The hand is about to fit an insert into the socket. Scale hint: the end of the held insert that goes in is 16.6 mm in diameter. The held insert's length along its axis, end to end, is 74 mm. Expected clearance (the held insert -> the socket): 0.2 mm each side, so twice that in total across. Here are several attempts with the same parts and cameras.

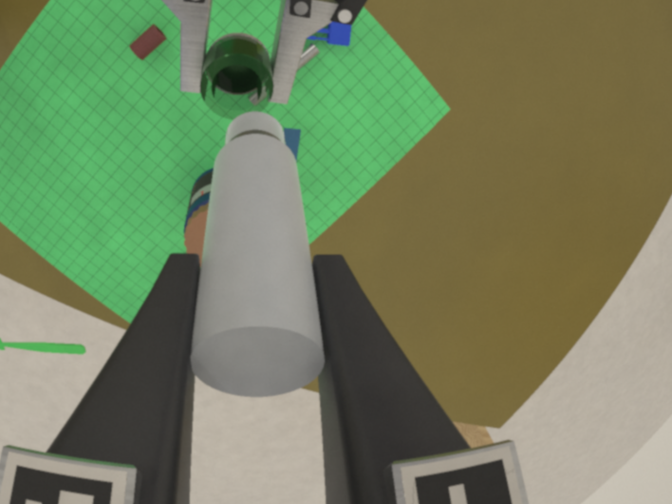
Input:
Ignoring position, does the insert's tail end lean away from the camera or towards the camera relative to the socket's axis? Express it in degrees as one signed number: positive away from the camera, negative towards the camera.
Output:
-3
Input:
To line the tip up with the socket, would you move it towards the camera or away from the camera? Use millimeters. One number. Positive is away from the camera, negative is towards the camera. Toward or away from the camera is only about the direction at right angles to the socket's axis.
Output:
-3.1
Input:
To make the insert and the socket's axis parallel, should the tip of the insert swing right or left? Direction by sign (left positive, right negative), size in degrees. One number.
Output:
1
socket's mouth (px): x=236, y=88
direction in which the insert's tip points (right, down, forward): [0.01, -0.55, 0.83]
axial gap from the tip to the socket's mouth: 26.1 mm

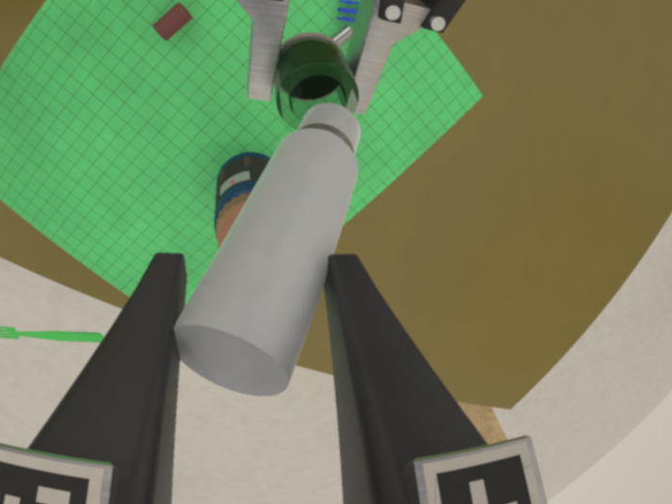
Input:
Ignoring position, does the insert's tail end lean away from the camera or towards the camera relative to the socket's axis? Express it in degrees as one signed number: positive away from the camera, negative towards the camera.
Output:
-9
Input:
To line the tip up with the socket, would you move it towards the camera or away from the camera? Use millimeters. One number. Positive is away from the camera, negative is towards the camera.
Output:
-3.3
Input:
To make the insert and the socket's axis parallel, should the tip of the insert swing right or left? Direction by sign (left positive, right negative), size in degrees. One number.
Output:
20
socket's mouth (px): x=318, y=100
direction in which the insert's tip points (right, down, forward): [0.36, -0.59, 0.72]
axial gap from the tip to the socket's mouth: 10.6 mm

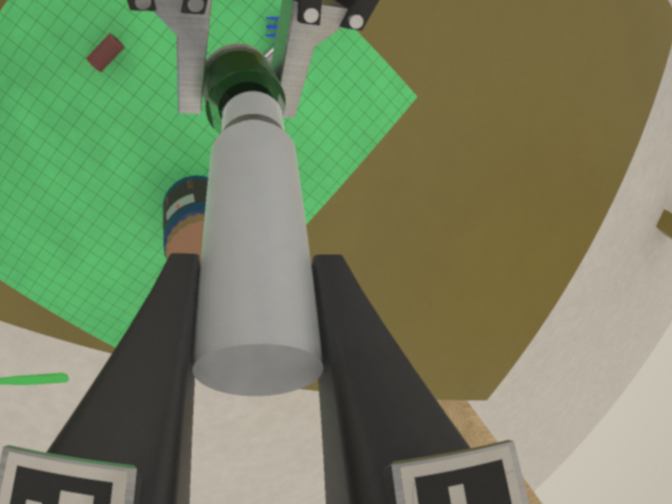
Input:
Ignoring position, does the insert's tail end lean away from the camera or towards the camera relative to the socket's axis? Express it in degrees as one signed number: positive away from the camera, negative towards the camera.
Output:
1
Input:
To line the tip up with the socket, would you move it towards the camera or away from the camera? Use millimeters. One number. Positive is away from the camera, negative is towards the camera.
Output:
2.6
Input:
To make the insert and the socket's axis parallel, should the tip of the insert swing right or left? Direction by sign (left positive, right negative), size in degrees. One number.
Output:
10
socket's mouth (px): x=246, y=107
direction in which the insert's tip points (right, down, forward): [0.00, -0.65, 0.76]
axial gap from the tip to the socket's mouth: 10.7 mm

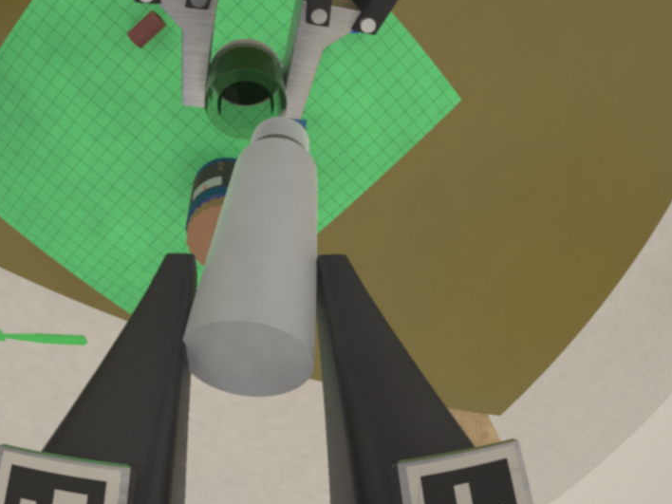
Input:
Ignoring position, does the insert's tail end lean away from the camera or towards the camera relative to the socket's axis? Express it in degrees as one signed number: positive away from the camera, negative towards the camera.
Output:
-9
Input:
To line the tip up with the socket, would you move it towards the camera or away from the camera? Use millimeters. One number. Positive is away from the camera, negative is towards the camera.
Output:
-6.8
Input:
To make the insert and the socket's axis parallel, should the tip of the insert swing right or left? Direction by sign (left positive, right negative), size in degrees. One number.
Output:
7
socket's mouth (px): x=245, y=106
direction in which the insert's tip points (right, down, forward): [0.13, -0.53, 0.84]
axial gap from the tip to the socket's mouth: 9.9 mm
